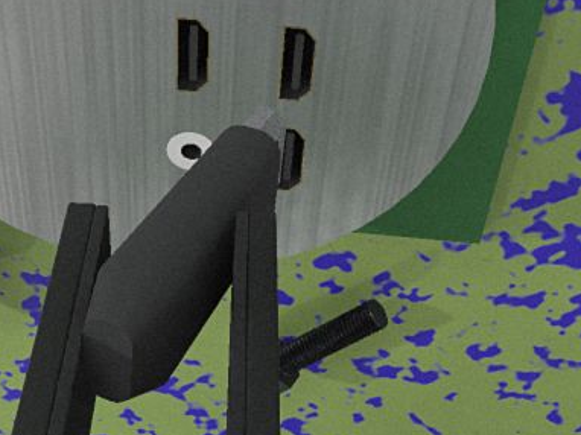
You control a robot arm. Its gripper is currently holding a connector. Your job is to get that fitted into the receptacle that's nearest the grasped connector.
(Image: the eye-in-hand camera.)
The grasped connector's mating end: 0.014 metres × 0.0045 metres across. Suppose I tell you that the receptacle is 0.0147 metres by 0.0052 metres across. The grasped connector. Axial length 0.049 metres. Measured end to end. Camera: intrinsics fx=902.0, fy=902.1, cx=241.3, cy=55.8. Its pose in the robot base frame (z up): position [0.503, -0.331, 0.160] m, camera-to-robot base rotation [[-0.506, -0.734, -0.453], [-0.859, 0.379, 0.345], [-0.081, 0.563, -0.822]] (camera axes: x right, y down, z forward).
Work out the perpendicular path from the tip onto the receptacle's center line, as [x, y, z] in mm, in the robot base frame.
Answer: [-1.1, -3.5, 0.0]
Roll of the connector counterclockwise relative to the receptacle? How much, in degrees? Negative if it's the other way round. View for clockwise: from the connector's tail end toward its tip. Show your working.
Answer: Across its tip, its midline runs from x=255, y=145 to x=283, y=153
Matched to the receptacle, that would run from x=255, y=145 to x=283, y=153
So it's rolled about 0°
So: 0
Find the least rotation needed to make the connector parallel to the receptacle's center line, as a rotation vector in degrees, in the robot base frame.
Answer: [9, -18, 0]
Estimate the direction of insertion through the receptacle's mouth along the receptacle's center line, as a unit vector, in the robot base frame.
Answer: [0.00, 0.00, -1.00]
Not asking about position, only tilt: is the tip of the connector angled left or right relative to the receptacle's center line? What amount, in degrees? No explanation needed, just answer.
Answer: right, 17°
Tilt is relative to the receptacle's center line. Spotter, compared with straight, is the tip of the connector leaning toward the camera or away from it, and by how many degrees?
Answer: Away from the camera, 11°
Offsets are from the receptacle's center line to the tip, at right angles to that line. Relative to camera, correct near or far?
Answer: Near
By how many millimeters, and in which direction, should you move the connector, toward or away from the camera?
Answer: 0.9 mm toward the camera
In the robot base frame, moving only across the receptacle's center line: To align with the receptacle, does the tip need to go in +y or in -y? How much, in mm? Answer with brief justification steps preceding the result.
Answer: Move right ≈ 3.5 mm, along [-0.53, -0.85, 0.00]
Move away from the camera ≈ -0.9 mm, along [-0.85, 0.53, 0.00]
y: 3.5 × -0.85 + -0.9 × 0.53 = -3.5 mm
So: -y, 3.5 mm
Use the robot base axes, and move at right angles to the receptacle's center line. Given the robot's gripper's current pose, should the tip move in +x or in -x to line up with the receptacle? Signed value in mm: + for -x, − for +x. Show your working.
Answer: Move right ≈ 3.5 mm, along [-0.53, -0.85, 0.00]
Move away from the camera ≈ -0.9 mm, along [-0.85, 0.53, 0.00]
x: 3.5 × -0.53 + -0.9 × -0.85 = -1.1 mm
So: 1.1
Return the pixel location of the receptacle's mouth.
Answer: x=297, y=65
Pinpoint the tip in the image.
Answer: x=269, y=149
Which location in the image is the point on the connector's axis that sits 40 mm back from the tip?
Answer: x=148, y=307
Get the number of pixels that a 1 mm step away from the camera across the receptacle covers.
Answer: 4.9
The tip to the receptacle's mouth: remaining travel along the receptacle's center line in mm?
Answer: 21.2 mm
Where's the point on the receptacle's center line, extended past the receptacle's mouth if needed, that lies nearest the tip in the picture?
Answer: x=293, y=146
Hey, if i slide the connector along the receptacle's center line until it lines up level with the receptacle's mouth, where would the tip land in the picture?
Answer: x=276, y=68
